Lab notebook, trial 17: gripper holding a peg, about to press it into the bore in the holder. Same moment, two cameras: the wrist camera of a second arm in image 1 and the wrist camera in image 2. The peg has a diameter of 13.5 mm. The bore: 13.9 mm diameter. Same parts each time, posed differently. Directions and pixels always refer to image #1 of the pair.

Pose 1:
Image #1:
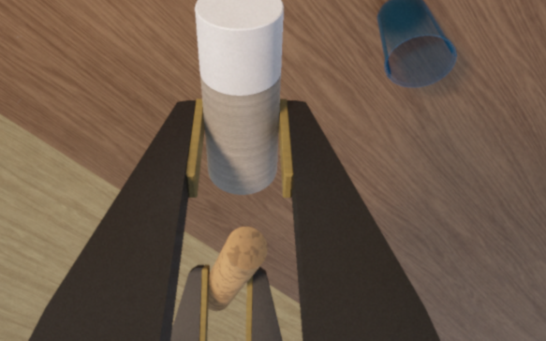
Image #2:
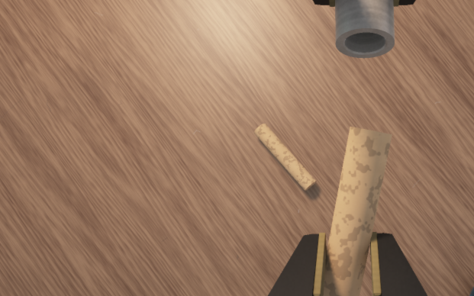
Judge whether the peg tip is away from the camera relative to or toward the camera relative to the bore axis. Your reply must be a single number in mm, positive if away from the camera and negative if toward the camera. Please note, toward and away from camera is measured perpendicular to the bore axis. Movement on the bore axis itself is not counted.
-5
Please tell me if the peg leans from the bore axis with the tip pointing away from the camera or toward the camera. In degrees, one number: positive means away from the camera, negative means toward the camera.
-18
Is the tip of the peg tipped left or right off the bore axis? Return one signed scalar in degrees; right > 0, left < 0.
11
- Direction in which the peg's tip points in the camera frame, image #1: [0.19, -0.57, -0.80]

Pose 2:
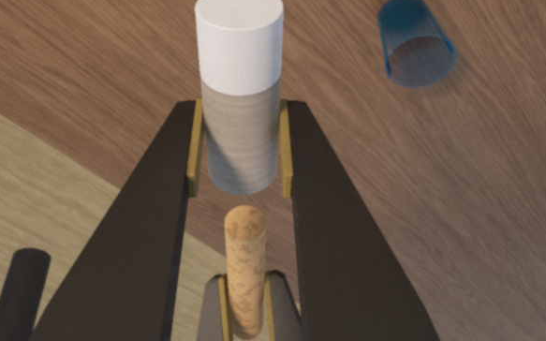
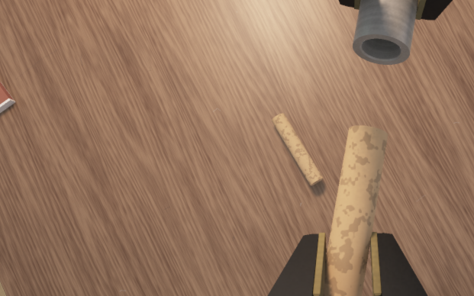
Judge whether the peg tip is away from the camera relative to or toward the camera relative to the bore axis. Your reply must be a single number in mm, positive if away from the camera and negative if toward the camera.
2
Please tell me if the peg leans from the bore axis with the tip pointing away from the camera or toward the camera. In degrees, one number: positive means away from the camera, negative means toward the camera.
-2
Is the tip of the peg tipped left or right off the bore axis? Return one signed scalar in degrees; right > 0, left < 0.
0
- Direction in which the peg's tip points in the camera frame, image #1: [0.00, -0.78, -0.62]

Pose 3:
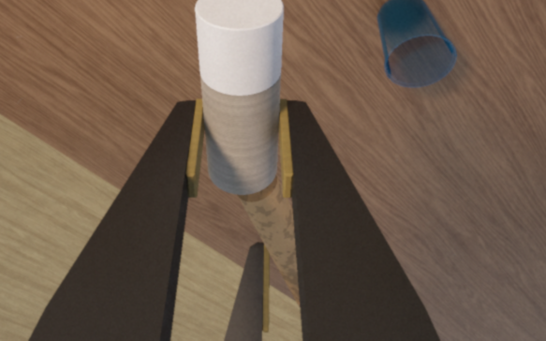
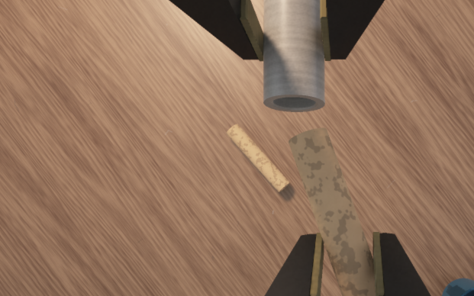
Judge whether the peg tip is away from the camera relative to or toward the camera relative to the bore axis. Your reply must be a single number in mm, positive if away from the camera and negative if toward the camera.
2
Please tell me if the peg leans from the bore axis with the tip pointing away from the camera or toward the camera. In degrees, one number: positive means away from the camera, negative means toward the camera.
1
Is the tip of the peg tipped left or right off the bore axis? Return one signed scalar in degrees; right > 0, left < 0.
-19
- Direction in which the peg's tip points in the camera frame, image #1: [-0.32, -0.76, -0.56]
